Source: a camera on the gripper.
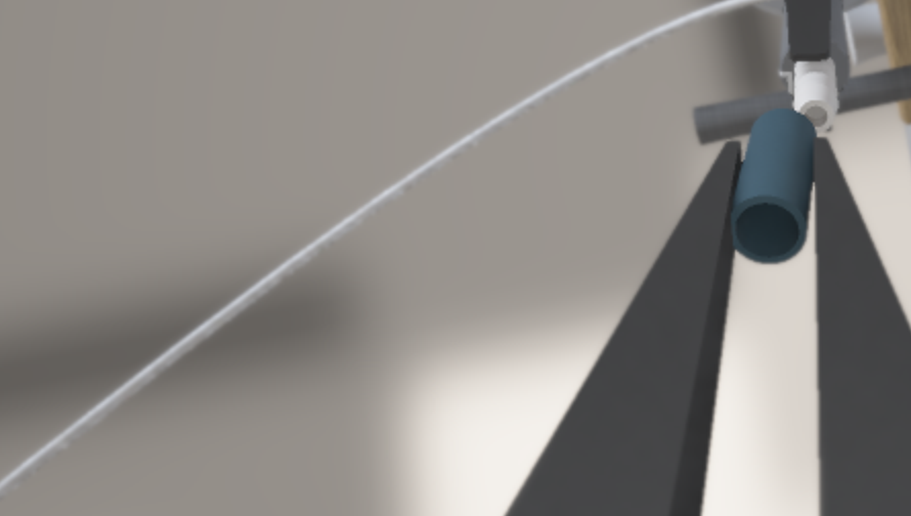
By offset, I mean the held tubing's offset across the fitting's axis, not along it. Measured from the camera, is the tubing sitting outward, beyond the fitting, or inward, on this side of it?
Inward

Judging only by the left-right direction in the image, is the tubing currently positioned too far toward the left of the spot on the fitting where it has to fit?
Yes

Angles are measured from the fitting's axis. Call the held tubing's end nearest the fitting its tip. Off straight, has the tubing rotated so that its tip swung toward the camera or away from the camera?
Toward the camera

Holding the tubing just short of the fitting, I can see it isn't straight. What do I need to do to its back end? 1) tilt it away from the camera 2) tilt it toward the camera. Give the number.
2

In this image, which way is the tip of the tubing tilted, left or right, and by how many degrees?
Right, 3 degrees

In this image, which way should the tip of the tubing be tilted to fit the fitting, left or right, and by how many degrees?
Left, 3 degrees

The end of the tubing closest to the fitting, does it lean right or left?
It leans right.
